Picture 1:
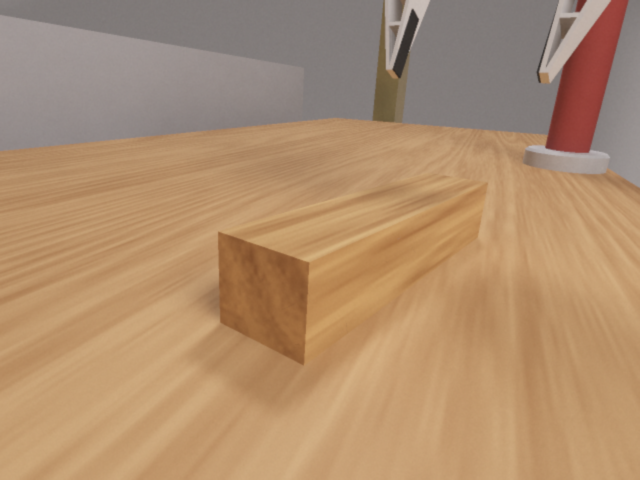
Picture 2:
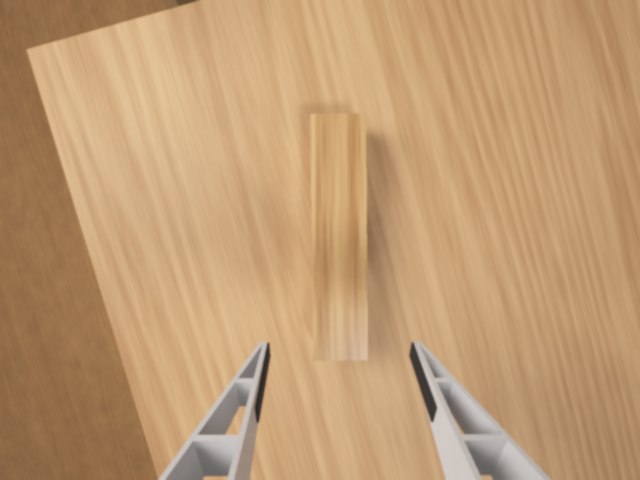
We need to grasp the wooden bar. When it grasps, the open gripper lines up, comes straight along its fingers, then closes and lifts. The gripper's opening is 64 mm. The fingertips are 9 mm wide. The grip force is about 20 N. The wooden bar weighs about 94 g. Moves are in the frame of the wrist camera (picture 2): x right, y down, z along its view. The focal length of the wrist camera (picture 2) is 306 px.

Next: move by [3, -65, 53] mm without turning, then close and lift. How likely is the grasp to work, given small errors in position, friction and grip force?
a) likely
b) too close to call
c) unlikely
a

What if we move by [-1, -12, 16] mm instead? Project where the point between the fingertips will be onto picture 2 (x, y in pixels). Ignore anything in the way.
[336, 314]

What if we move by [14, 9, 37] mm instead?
[359, 342]

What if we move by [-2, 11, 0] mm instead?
[335, 374]

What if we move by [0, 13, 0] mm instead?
[340, 377]
